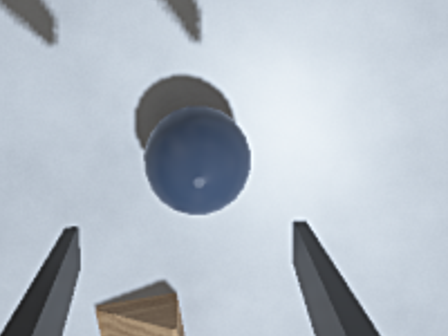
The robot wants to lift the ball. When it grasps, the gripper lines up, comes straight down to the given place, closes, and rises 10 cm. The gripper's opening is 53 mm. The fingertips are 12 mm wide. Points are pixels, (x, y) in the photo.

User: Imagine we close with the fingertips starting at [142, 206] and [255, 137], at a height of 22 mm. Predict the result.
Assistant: It's held firmly, and lifts cleanly.
